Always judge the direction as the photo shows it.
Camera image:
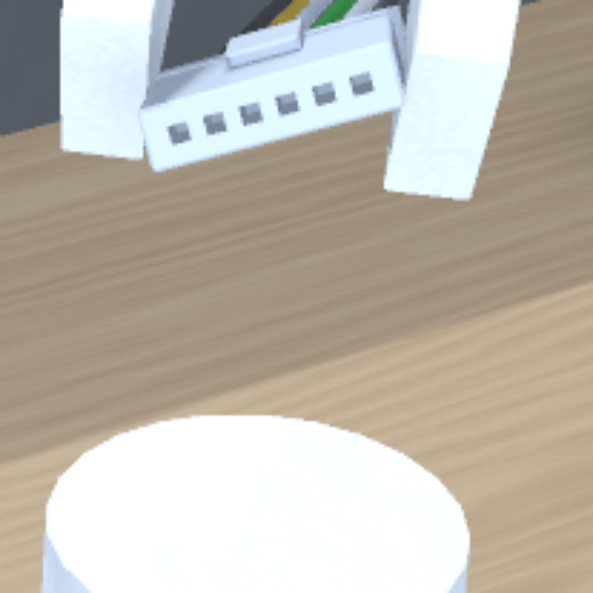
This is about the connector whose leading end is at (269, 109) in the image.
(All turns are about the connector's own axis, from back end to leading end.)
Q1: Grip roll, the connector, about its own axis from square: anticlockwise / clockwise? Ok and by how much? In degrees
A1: 22° anticlockwise
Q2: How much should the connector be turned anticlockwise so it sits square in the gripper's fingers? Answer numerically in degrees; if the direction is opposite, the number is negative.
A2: -22
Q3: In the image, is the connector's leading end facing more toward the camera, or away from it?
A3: toward
